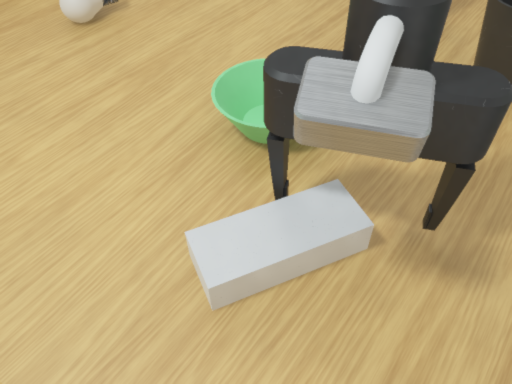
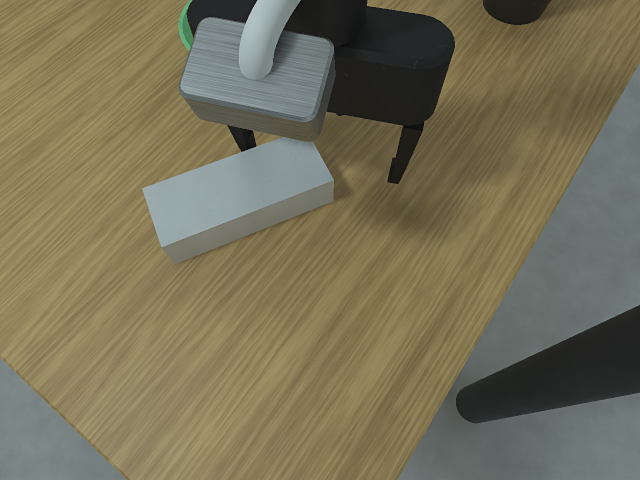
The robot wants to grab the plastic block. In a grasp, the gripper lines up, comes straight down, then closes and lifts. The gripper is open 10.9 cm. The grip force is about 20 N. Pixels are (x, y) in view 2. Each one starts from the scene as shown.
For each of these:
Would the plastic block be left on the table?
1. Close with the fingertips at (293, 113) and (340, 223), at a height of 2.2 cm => No
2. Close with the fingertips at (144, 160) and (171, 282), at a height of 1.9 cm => No
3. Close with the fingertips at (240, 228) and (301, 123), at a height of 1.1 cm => Yes
